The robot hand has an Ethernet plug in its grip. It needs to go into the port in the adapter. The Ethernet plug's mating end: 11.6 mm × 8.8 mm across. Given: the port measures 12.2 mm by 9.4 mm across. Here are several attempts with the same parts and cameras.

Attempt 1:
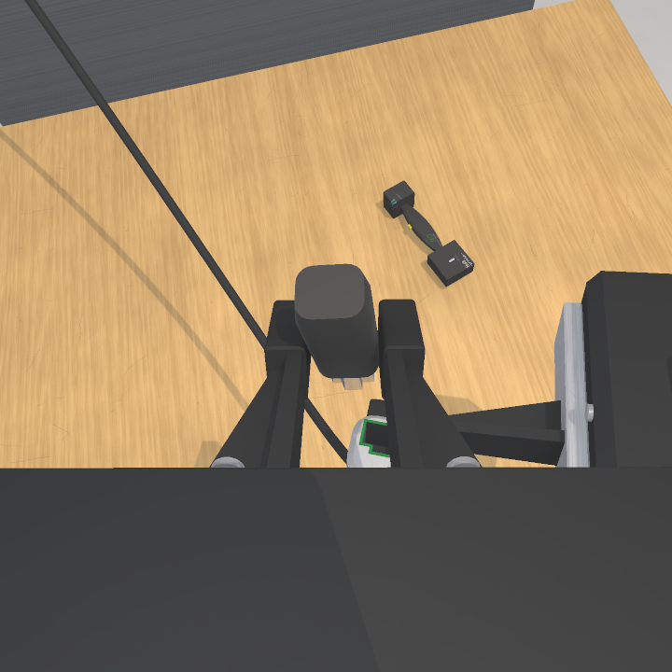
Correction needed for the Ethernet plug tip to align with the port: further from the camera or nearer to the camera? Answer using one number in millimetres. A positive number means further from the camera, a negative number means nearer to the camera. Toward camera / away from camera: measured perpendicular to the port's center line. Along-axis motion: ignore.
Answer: -8.6
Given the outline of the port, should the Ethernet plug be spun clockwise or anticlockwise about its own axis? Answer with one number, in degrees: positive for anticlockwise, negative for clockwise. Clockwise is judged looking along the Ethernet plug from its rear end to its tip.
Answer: -11
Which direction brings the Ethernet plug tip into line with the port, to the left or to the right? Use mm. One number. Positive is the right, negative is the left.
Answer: 10.1
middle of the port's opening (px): [384, 435]
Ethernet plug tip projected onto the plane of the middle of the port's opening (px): [353, 408]

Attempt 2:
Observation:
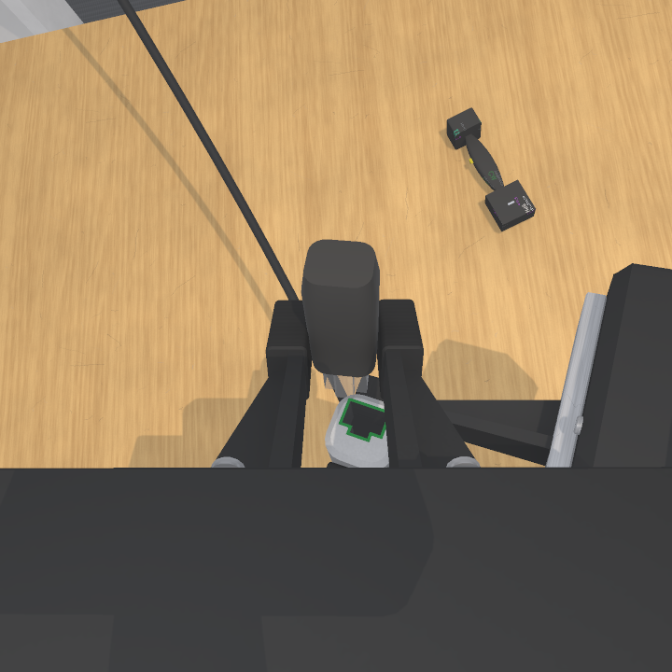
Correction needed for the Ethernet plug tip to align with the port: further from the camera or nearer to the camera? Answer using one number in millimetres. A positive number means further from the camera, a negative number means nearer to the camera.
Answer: -5.7
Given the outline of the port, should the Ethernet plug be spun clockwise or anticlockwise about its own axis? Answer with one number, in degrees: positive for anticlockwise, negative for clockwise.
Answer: -14
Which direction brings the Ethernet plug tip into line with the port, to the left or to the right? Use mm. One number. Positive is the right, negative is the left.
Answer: 3.3
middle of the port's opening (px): [365, 417]
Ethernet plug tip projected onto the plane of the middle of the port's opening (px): [351, 402]

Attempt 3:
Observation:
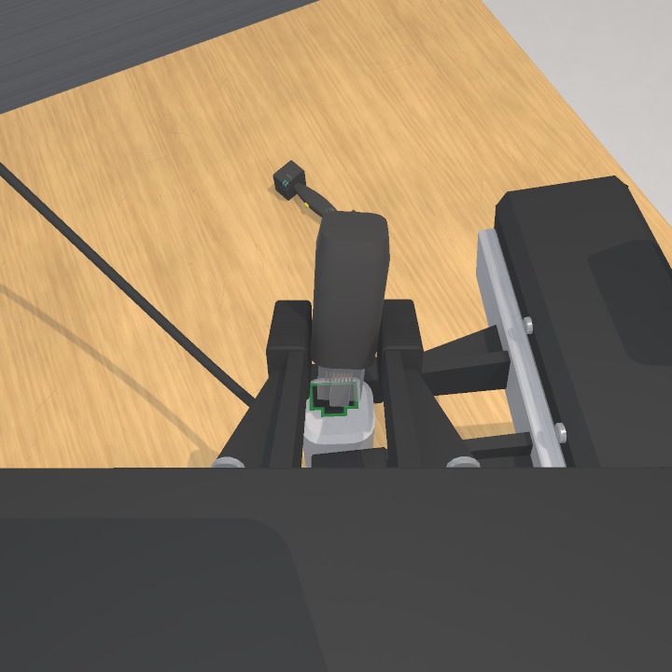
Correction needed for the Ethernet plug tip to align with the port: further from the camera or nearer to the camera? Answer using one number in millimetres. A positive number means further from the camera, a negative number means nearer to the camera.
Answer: 4.4
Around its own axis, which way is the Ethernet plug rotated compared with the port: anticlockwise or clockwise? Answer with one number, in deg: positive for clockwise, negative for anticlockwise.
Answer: 2
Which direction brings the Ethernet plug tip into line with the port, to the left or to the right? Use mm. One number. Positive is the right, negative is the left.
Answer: -1.5
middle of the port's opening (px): [333, 395]
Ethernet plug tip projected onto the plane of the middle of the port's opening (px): [339, 409]

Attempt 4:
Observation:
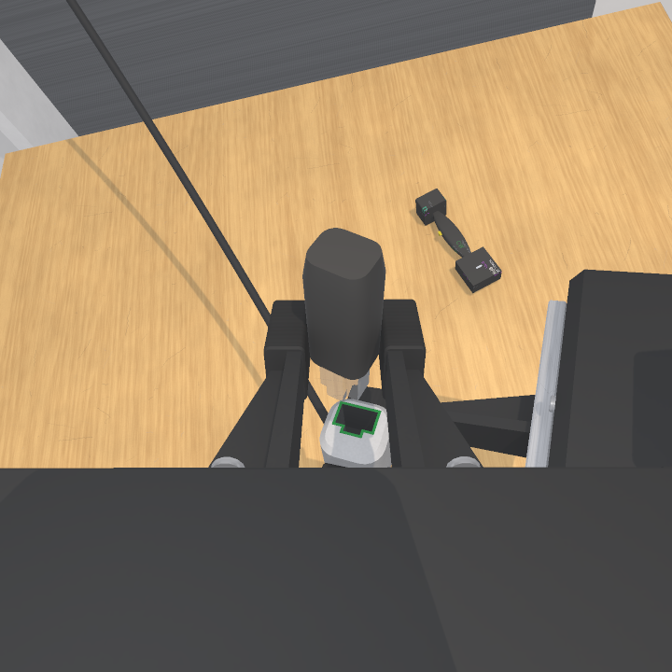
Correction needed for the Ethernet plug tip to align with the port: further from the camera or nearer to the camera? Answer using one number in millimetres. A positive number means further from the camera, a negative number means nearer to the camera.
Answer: 5.0
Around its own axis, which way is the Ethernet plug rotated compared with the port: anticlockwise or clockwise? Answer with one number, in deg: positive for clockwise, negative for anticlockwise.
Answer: 11
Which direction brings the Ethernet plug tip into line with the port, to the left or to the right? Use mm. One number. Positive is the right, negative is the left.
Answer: 2.3
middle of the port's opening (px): [356, 417]
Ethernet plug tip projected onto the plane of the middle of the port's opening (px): [351, 432]

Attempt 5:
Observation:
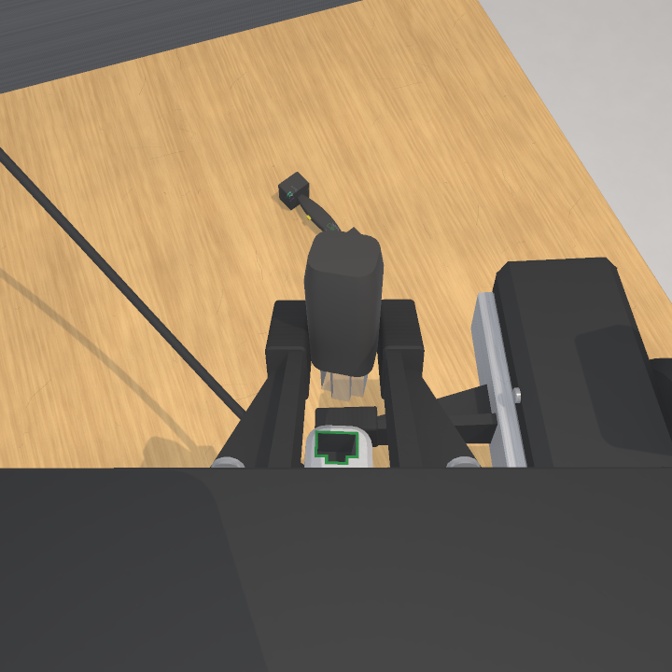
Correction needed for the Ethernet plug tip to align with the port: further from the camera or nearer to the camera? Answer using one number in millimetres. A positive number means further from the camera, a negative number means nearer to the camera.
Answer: -4.8
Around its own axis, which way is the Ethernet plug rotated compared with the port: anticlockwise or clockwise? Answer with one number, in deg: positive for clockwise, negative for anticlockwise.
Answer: 13
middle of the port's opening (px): [336, 444]
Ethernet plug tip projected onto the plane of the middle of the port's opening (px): [336, 430]

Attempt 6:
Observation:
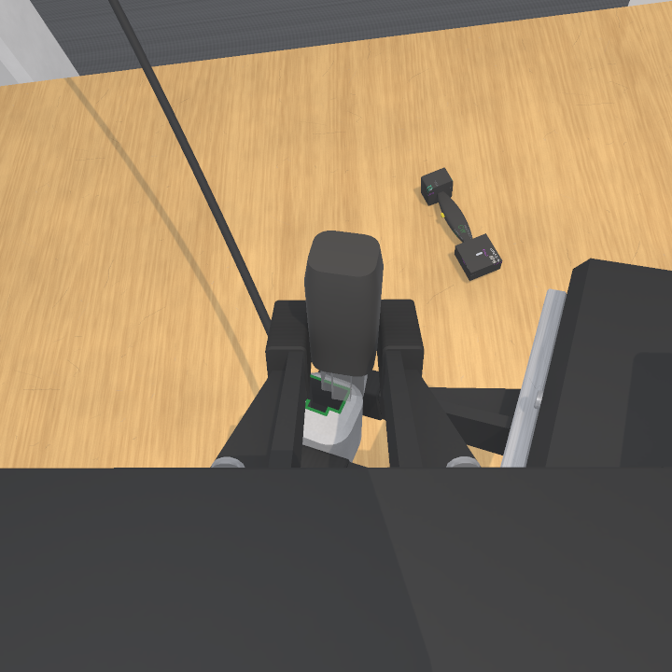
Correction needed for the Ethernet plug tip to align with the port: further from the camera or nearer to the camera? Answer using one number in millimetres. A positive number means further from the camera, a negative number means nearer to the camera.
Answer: 2.7
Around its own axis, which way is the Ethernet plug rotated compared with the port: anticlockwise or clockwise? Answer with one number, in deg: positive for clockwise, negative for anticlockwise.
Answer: -12
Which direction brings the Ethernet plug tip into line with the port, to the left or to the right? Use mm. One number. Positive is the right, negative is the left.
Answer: -6.0
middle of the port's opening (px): [324, 393]
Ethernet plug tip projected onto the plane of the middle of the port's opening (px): [344, 400]

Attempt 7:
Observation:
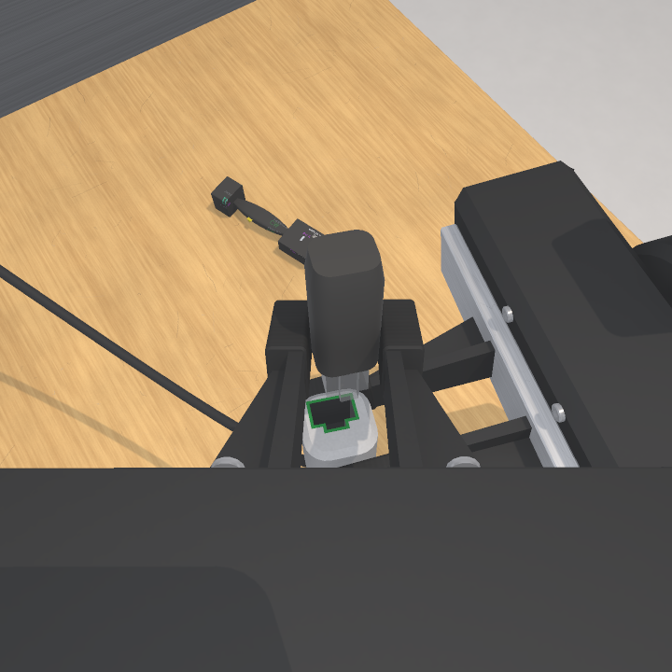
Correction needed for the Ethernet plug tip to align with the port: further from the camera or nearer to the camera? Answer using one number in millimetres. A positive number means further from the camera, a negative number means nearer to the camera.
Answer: -2.5
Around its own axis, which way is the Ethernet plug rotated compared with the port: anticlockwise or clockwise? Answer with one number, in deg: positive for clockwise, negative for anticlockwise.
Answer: -1
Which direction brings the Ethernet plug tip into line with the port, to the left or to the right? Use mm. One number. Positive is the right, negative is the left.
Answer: -3.7
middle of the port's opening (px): [332, 410]
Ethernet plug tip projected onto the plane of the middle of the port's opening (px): [344, 402]

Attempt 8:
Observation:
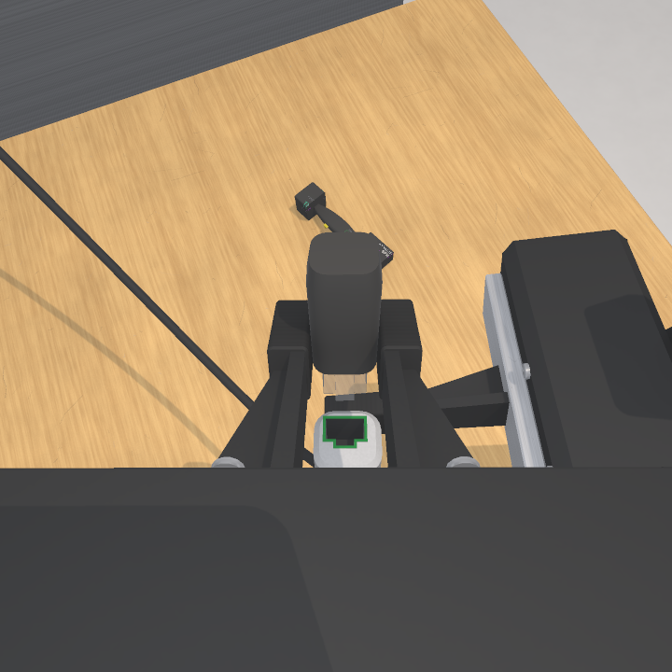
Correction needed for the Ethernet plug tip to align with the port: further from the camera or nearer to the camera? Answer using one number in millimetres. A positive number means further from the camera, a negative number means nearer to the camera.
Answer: 0.0
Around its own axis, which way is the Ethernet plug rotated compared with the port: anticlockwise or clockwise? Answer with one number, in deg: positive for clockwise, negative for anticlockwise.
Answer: 0
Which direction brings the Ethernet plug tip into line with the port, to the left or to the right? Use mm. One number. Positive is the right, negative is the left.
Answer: 0.0
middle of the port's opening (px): [344, 428]
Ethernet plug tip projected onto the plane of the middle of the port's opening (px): [344, 428]
